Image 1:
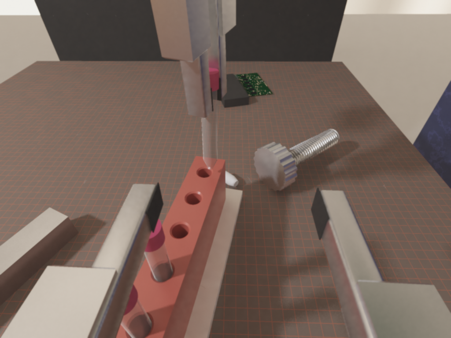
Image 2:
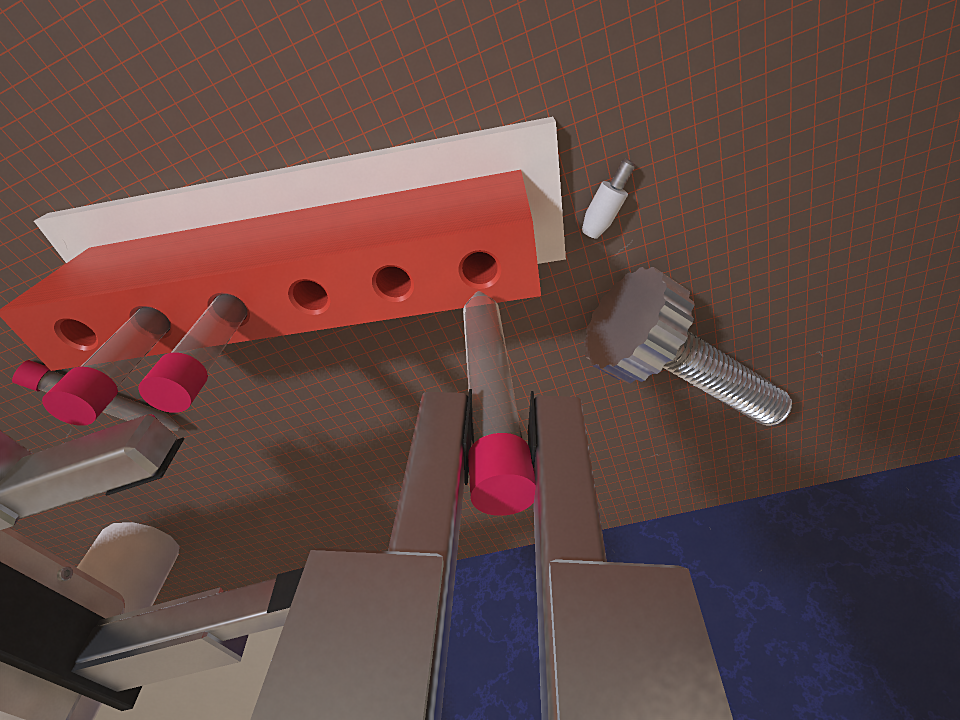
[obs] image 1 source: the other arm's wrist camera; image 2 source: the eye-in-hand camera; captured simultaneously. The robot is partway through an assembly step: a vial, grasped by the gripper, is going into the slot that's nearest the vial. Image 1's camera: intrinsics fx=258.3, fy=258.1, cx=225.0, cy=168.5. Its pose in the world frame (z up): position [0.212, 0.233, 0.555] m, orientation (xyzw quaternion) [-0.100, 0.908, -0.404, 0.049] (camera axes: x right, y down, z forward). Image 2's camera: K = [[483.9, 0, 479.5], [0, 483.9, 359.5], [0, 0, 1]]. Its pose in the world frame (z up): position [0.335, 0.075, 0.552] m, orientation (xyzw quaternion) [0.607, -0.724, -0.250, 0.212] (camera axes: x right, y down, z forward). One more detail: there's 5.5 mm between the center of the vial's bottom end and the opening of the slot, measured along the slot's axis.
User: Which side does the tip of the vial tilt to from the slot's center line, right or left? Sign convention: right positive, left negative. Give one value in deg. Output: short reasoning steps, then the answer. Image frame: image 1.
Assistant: Tip at [210, 168]
30 mm back along its center line: [209, 136]
If it were straight, that would be at [208, 137]
The difference has a component of 1.2 px right
At about 1.41 px/mm, that's 1.2 / 1.41 = 0.9 mm
Its tail end leans asin(0.9 / 30) = 2° that way, so its tip points left
Answer: -2

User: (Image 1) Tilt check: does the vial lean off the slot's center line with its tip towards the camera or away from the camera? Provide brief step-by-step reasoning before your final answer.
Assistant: If it were straight, the vial would be seen about 48° from end-on
It's seen about 51° from end-on
Its tail end leans 51 - 48 = 3° away from the camera, so its tip points towards the camera
Answer: Towards

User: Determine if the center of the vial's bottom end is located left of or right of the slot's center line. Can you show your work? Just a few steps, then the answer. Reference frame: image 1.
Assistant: Tip at [210, 168], slot at [204, 171]
Gap along the axis ≈ 5.5 mm
Pushed straight in, it lands at [211, 174]
Its miss has a component of 6.2 px right
Scale that way ≈ 1.24 px/mm
Offset = 6.2 / 1.24 = 5.0 mm
Answer: Right

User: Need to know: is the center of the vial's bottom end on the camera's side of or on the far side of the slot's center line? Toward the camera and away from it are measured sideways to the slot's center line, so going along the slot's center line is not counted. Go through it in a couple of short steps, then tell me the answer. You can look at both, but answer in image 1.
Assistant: Image 1: tip at [210, 168], slot at [204, 171]
Image 2: tip at [479, 294], slot at [479, 270]
Let g be the gap along the axis, d the offset away from image 1's camera, and s the offset to the right in image 1
s ≈ 4.9 mm
In image 1 it looks 2.0 mm out along the axis: 0.74 g + 0.67 d - 0.01 s = 2.0
In image 2 it looks -0.3 mm across the axis (right is positive): 0.88 d + 0.47 s = -0.3
Solving: g = 5.4 mm, d = -3.0 mm
Answer: Camera's side
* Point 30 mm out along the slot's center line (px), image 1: [202, 141]
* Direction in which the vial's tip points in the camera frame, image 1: [-0.01, 0.78, 0.62]
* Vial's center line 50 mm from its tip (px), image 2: [492, 403]
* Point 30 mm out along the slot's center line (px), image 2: [480, 322]
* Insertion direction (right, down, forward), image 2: [0.00, -0.62, 0.79]
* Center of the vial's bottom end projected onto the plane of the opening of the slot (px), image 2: [479, 286]

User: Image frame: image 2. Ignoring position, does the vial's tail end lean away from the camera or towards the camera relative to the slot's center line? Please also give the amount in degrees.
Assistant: 0°

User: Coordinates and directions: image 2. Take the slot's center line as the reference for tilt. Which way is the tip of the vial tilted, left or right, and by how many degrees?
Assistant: Left, 4 degrees

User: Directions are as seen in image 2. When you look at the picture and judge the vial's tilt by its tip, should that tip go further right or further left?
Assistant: The tip should go further right.

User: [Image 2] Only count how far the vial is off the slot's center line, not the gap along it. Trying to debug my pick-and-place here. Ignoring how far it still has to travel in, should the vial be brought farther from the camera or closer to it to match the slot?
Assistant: Closer
